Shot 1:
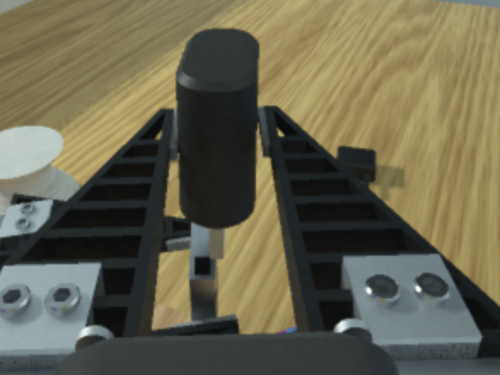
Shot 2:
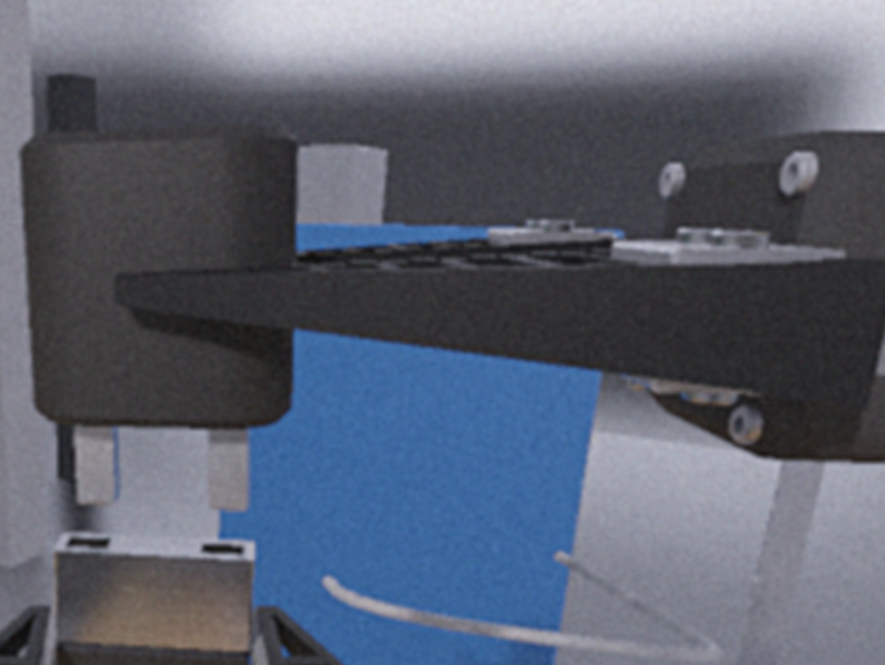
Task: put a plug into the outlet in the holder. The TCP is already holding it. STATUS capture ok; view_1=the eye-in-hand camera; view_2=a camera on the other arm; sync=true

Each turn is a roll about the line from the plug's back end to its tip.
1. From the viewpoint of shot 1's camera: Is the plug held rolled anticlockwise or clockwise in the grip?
Clockwise

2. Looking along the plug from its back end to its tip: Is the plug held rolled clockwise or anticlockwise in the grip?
Clockwise

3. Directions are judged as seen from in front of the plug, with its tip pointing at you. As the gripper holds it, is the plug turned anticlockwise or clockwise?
Anticlockwise

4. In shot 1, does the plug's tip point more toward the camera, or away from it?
Away
